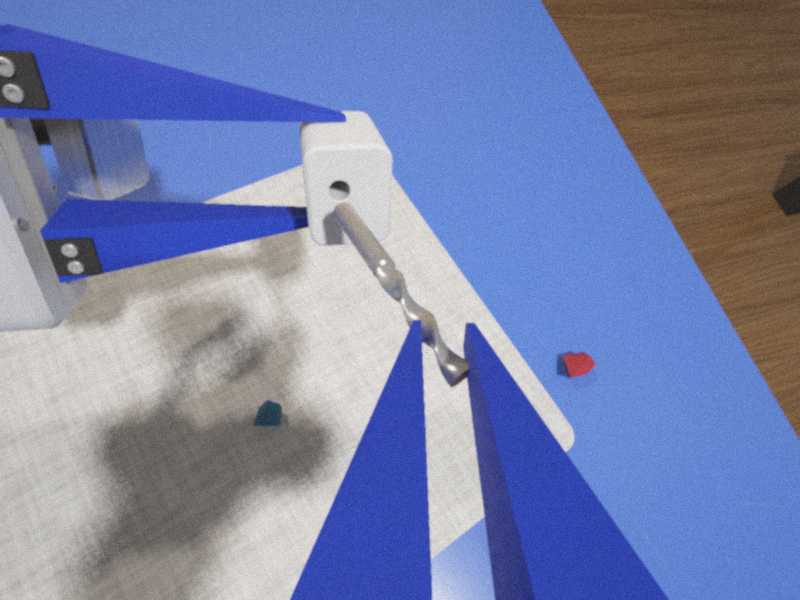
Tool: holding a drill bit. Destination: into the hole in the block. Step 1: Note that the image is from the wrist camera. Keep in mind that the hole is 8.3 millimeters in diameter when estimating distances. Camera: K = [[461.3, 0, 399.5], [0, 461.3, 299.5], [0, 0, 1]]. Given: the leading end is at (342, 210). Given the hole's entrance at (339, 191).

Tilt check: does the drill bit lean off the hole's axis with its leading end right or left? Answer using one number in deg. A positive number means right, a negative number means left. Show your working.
Leading end at (342, 210)
50 mm back along its center line: (403, 296)
If it were straight, that would be at (361, 285)
The difference has a component of 39.0 px right
At about 3.44 px/mm, that's 39.0 / 3.44 = 11.3 mm
Its tail end leans asin(11.3 / 50) = 13° that way, so its leading end points left
Answer: -13
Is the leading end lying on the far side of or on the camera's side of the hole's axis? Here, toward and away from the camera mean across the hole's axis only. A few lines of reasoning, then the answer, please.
Leading end at (342, 210), hole at (339, 191)
Gap along the axis ≈ 12.9 mm
Pushed straight in, it lands at (338, 196)
Its miss has a component of 4.5 px away from the camera
Scale that way ≈ 2.44 px/mm
Offset = 4.5 / 2.44 = 1.8 mm
Answer: far side
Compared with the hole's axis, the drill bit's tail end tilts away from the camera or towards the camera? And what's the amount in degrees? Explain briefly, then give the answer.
Leading end at (342, 210)
50 mm back along its center line: (403, 296)
If it were straight, that would be at (361, 285)
The difference has a component of 25.9 px away from the camera
At about 2.79 px/mm, that's 25.9 / 2.79 = 9.3 mm
Its tail end leans asin(9.3 / 50) = 11° that way, so its leading end points towards the camera
Answer: 11° away
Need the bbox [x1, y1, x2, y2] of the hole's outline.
[328, 180, 350, 201]
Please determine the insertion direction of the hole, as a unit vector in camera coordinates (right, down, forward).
[-0.21, -0.58, 0.79]
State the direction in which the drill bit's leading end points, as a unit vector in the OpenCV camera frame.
[-0.45, -0.64, 0.63]
